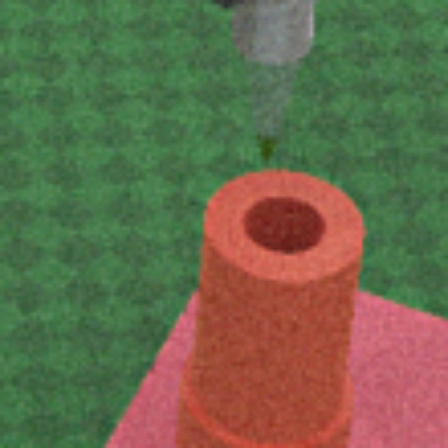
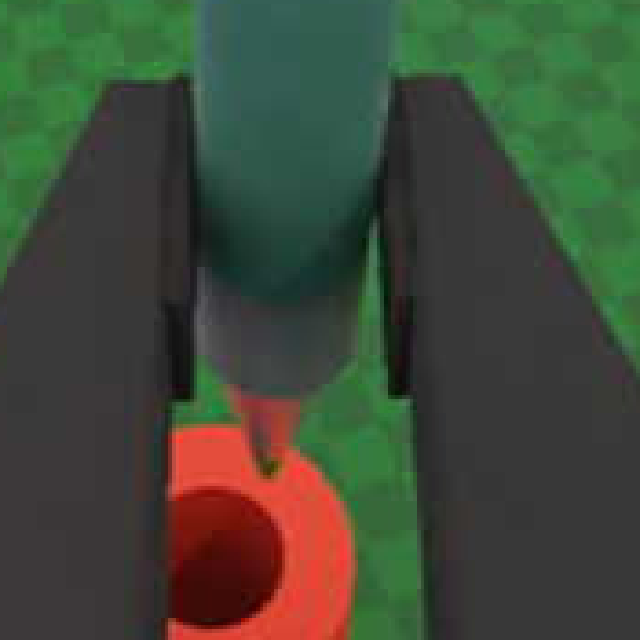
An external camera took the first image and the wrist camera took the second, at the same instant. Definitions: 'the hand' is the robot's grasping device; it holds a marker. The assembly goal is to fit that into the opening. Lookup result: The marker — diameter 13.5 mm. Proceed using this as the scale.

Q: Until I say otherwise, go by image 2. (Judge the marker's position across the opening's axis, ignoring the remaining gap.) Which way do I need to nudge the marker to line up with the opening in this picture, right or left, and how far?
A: Left, 5.4 mm

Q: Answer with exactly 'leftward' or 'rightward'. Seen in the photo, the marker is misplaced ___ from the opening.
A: rightward

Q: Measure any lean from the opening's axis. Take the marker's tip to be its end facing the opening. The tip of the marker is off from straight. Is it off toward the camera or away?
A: away

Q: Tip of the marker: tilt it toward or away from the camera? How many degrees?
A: Toward, 2°
